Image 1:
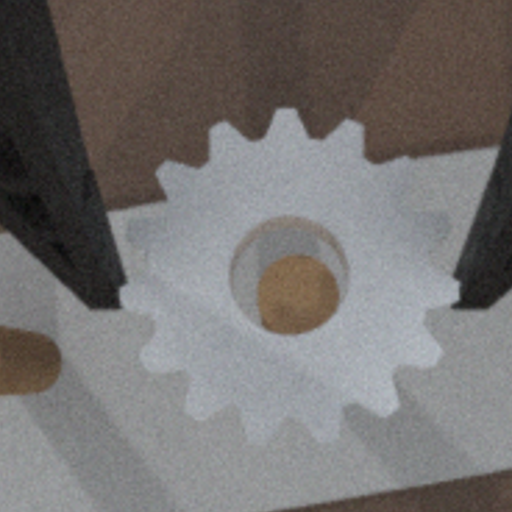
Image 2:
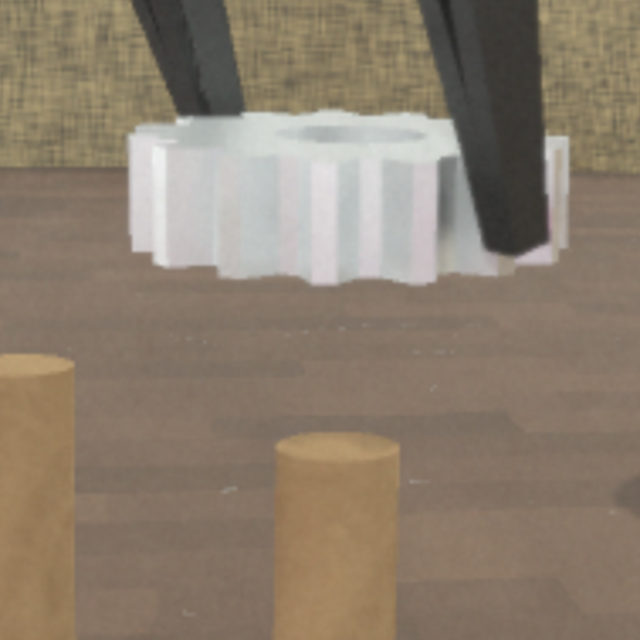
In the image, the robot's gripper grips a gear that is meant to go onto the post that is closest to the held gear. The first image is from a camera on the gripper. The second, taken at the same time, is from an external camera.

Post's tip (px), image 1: (298,295)
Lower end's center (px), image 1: (289,283)
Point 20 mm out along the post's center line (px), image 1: (301,285)
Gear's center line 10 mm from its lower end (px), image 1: (289,276)
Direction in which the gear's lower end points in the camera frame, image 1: [0.01, -0.05, 1.00]
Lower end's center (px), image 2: (350,244)
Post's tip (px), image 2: (337,446)
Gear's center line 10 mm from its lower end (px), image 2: (351,148)
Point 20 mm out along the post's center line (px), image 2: (341,260)
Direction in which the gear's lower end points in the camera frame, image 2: [-0.03, 0.98, 0.19]
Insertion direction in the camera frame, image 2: [-0.04, 0.99, 0.17]
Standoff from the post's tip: 22 mm
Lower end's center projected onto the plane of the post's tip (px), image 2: (346,449)
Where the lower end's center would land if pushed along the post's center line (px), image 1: (287,294)

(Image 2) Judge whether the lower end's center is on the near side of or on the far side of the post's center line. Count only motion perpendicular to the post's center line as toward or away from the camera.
Near side

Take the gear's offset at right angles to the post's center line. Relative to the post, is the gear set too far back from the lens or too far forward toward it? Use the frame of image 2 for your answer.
Too far forward toward the lens, 1 mm.

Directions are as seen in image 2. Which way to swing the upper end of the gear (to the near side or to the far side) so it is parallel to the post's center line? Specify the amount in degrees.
1.3° to the far side
